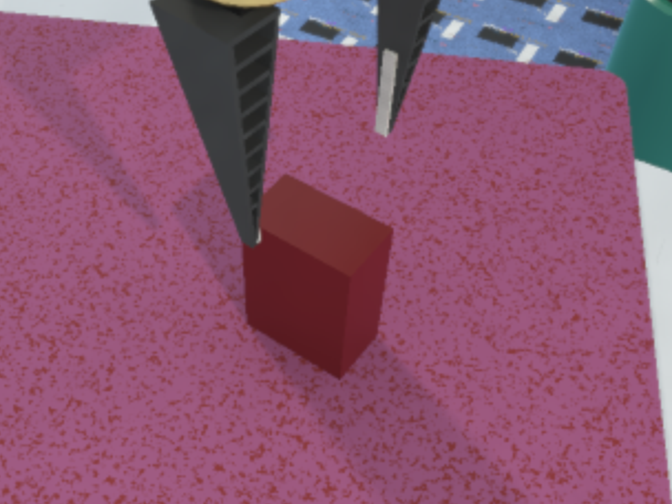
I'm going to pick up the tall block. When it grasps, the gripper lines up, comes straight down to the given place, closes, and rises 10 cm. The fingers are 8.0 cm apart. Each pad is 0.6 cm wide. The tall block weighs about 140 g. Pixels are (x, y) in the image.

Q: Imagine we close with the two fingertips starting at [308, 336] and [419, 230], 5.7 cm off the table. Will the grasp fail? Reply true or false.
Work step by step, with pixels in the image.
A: Way in: clear.
The fingers overlap it by 2.2 cm from their tips.
Width at the pads: 3.3 cm
Once gripped, the pads press on it head-on.
Weight: about 140 g
Center of mass: [313, 280], 2.8 cm horizontally from the middle of where it's gripped
The pads can hold that.
Answer: false
